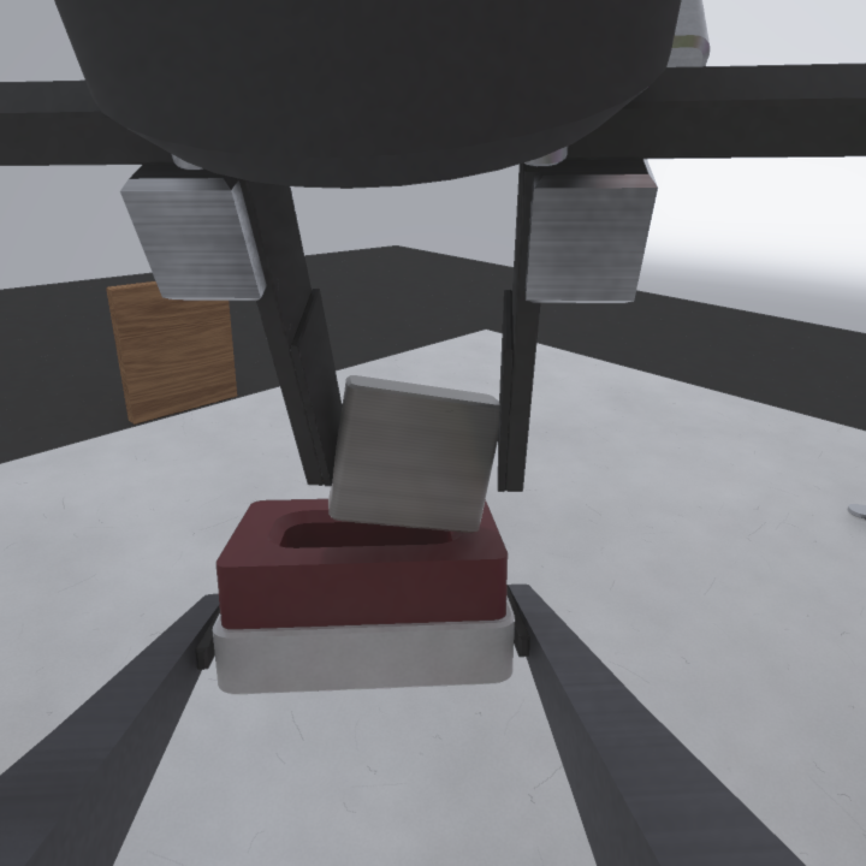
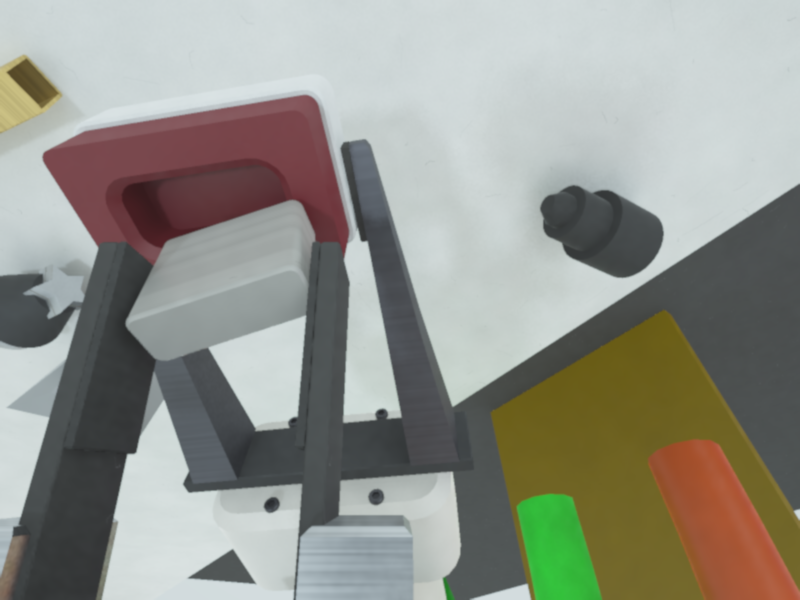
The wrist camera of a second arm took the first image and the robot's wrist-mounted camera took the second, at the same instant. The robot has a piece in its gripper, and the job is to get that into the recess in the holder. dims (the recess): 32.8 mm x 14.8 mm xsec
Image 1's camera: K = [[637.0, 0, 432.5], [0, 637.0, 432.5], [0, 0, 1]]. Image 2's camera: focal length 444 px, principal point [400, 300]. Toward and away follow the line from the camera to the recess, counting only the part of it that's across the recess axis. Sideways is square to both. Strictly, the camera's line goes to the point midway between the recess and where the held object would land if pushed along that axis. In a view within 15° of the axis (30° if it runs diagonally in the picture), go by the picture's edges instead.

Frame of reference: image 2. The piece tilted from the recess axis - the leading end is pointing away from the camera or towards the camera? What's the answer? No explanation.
away

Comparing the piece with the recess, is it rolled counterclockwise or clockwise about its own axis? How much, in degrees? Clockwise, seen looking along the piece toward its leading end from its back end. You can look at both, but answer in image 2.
6° counterclockwise

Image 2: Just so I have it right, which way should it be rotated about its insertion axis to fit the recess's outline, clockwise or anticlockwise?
Clockwise

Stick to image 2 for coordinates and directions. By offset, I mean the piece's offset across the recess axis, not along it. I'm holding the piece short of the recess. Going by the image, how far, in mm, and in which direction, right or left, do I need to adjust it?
8.4 mm, left

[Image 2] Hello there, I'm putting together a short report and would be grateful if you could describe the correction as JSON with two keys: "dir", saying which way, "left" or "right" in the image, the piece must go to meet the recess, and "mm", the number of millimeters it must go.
{"dir": "left", "mm": 8.4}

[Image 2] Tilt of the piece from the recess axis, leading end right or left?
left

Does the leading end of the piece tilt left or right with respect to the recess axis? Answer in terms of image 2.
left

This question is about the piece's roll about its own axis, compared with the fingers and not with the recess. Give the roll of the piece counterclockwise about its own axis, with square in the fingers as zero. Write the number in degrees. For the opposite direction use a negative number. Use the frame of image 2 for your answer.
15
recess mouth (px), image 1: [366, 526]
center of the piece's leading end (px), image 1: [403, 517]
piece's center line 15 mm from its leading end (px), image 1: [416, 440]
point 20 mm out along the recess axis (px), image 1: [364, 426]
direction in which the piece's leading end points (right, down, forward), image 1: [-0.18, 0.95, 0.25]
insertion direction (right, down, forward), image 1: [0.00, 0.97, 0.25]
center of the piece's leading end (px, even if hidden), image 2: [241, 240]
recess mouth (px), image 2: [204, 213]
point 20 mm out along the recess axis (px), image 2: [160, 268]
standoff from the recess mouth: 3.7 mm
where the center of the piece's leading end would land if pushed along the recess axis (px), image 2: [247, 231]
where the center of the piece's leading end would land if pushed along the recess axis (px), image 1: [403, 535]
